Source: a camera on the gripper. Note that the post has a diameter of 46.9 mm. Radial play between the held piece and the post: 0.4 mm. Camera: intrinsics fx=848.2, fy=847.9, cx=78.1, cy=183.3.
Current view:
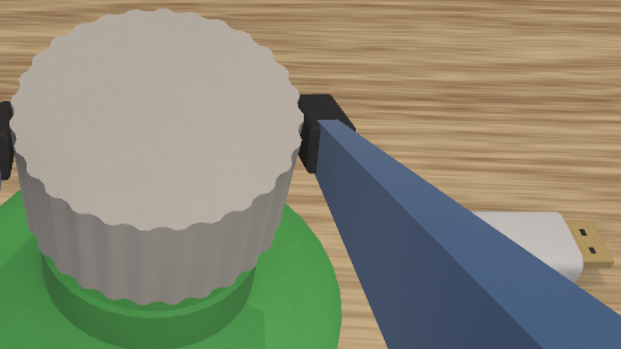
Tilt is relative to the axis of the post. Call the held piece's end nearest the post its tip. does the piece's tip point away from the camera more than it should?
yes
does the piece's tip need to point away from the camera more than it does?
no
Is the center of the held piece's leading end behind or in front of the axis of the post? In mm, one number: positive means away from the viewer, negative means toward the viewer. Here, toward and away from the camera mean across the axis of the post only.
0.3
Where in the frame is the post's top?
(148, 225)
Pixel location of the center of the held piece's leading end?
(151, 190)
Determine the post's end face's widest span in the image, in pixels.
212 px
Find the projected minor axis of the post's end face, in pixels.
157 px
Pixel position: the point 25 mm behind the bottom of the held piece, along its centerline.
(154, 110)
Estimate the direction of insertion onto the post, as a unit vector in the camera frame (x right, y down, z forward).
[0.03, 0.71, 0.71]
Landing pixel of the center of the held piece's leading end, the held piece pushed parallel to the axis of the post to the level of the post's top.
(150, 224)
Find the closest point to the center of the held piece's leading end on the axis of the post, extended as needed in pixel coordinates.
(150, 191)
